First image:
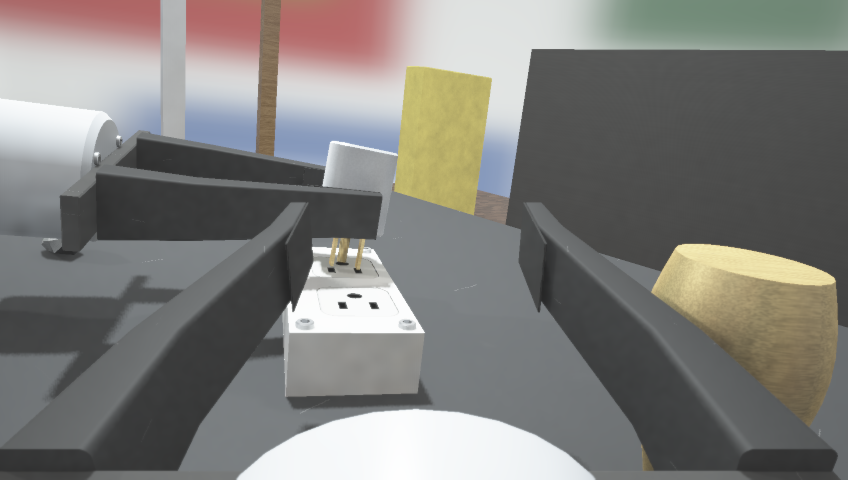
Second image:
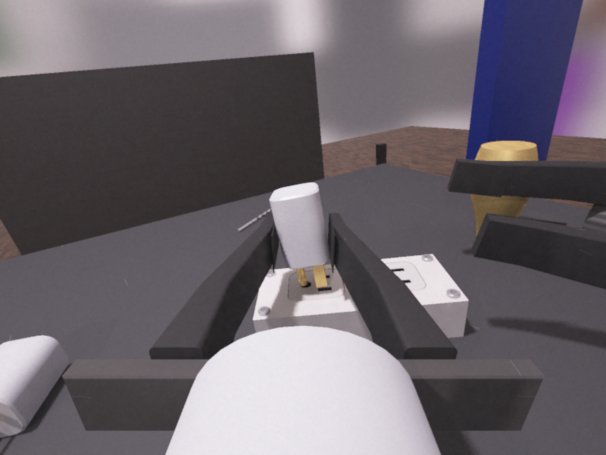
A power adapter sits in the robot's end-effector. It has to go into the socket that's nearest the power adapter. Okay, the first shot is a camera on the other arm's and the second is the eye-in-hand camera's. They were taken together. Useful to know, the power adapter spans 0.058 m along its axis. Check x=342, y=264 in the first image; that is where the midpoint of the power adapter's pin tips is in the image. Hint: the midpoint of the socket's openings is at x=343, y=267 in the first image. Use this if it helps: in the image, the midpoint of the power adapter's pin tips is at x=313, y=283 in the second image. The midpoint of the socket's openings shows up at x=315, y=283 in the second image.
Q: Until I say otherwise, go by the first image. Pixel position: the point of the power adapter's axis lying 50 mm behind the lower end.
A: x=361, y=163
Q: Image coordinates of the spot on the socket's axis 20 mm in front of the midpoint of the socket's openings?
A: x=346, y=227
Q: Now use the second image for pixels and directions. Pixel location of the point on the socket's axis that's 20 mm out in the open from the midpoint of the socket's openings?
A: x=312, y=255
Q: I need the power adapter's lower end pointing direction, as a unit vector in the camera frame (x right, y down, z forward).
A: [0.19, 0.93, 0.32]
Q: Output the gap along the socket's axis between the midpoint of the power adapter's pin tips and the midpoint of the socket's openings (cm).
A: 0.1 cm
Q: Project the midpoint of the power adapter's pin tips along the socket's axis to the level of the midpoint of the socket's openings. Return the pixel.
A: x=313, y=284
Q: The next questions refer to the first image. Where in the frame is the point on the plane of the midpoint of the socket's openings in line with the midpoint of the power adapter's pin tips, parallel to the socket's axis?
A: x=342, y=266
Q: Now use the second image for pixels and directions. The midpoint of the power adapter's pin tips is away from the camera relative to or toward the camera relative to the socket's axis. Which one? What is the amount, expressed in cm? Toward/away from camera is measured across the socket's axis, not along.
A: 0.0 cm
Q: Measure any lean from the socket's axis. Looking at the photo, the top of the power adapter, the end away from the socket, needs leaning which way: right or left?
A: right
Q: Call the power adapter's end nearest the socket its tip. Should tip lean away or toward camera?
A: away
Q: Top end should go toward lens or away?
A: toward
